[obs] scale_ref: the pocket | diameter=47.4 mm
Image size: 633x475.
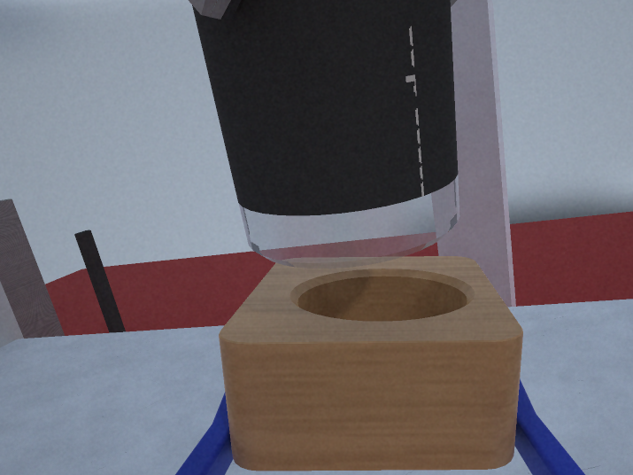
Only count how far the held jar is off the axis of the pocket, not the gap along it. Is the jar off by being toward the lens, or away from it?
Toward the lens, 27 mm.
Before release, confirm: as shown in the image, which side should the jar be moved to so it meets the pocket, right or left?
Right
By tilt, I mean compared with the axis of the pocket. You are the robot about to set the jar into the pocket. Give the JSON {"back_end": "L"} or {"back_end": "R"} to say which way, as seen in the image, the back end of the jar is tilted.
{"back_end": "L"}
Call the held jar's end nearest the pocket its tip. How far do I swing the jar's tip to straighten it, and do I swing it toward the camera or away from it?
8°, toward the camera
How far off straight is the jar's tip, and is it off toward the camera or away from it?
8°, away from the camera
